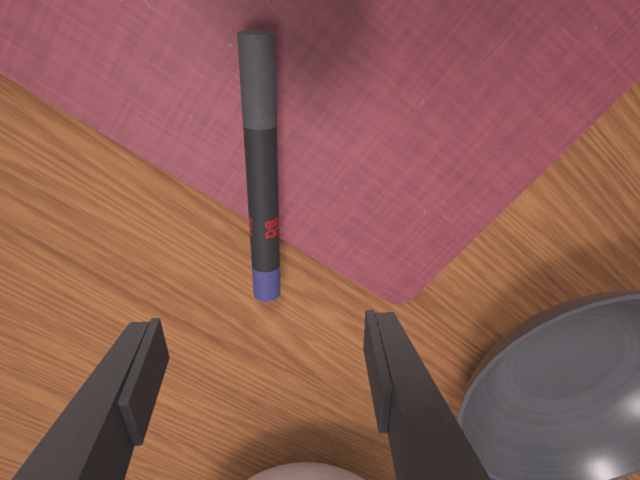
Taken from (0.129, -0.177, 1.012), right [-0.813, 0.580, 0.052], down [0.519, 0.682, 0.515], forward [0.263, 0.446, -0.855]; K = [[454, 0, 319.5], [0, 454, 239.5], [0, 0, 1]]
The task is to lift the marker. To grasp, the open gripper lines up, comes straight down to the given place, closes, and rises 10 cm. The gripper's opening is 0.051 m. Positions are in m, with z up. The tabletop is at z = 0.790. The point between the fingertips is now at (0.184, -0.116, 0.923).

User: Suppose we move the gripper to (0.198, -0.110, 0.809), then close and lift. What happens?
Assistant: The fingers miss it, and close on air.

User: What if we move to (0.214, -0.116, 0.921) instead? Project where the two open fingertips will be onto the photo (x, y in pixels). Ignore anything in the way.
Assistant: (88, 382) and (273, 374)

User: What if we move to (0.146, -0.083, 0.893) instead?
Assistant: (348, 279) and (502, 273)
